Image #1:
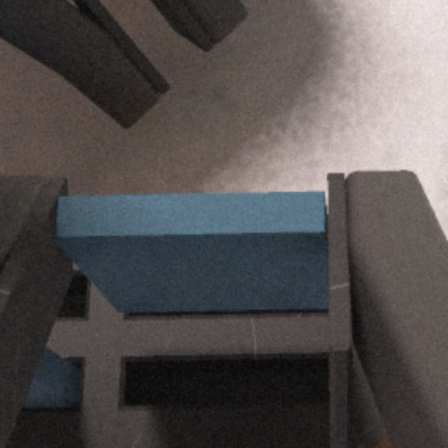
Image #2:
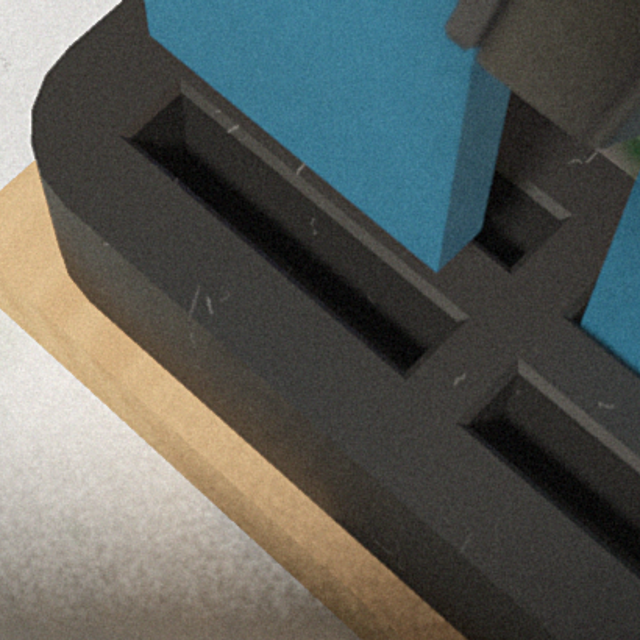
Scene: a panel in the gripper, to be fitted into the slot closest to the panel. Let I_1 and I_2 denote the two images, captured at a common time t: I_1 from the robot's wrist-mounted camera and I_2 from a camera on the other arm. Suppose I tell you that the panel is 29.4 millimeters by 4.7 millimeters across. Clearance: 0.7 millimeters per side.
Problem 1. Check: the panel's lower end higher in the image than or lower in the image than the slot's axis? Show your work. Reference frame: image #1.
Leading end at (226, 293), slot at (234, 292)
Gap along the axis ≈ 11.4 mm
Pushed straight in, it lands at (233, 308)
Its miss has a component of 16.0 px down in the image
Scale that way ≈ 6.96 px/mm
Offset = 16.0 / 6.96 = 2.3 mm
=> Lower
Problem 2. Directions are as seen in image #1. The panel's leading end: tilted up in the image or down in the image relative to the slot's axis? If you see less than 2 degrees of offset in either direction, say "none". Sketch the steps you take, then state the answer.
Leading end at (226, 293)
30 mm back along its center line: (200, 237)
If it were straight, that would be at (202, 242)
The difference has a component of 5.7 px up in the image
At about 8.62 px/mm, that's 5.7 / 8.62 = 0.7 mm
Its top leans asin(0.7 / 30) = 1° that way, so its leading end points down in the image
=> none
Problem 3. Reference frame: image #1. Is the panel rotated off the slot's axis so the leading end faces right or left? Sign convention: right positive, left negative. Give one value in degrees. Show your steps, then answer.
Leading end at (226, 293)
30 mm back along its center line: (200, 237)
If it were straight, that would be at (202, 242)
The difference has a component of 1.8 px left
At about 8.64 px/mm, that's 1.8 / 8.64 = 0.2 mm
Its top leans asin(0.2 / 30) = 0° that way
=> 0
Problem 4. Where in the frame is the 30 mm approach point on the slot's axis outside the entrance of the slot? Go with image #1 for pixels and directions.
(212, 245)
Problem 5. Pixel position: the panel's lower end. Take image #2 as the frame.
(311, 131)
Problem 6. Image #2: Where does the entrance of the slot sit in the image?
(289, 223)
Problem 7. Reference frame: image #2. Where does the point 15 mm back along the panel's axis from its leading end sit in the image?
(311, 16)
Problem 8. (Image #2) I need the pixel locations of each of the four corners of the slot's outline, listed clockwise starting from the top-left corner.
(129, 134), (180, 87), (457, 317), (405, 369)
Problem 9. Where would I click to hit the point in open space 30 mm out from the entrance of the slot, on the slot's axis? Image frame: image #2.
(290, 1)
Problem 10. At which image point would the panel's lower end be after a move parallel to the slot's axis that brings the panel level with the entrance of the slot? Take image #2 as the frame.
(309, 205)
